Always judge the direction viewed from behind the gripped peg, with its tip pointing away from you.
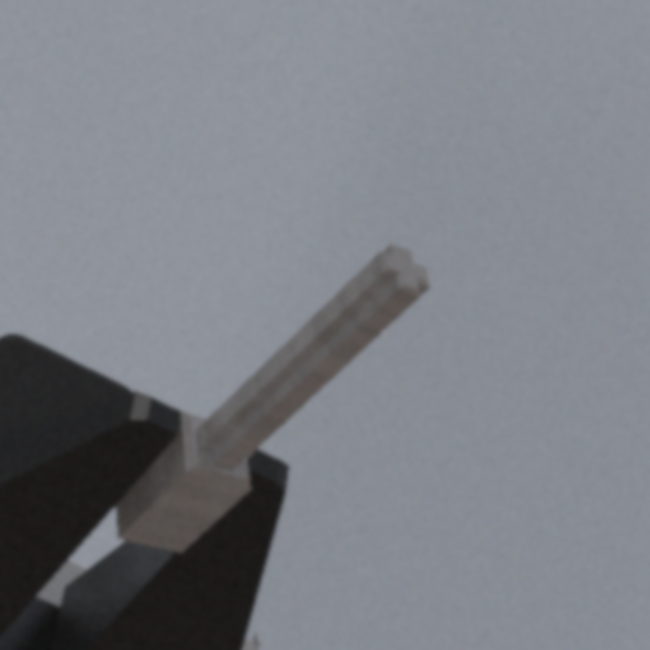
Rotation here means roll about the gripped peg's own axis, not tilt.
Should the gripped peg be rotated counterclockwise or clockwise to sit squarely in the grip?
counterclockwise
